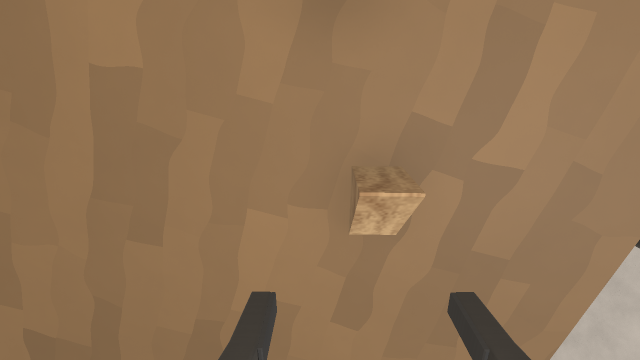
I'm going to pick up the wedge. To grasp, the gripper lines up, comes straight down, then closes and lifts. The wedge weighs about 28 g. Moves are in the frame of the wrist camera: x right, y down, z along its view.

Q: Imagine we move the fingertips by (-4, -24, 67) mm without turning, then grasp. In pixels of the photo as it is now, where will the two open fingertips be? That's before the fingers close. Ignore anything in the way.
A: (285, 227) and (399, 226)

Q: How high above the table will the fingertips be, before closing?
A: 8 mm

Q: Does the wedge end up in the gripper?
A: No.

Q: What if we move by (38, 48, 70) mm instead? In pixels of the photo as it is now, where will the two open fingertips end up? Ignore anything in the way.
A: (343, 327) and (456, 327)

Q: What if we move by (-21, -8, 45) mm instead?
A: (253, 258) and (381, 258)

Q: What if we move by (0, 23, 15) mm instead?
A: (281, 333) and (435, 334)

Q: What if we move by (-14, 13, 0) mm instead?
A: (247, 329) and (419, 330)

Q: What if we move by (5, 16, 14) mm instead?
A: (290, 320) and (446, 321)

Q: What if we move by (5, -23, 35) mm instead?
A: (293, 236) and (429, 236)

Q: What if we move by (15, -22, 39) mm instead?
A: (311, 237) and (444, 237)

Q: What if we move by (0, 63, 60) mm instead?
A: (290, 355) and (408, 356)
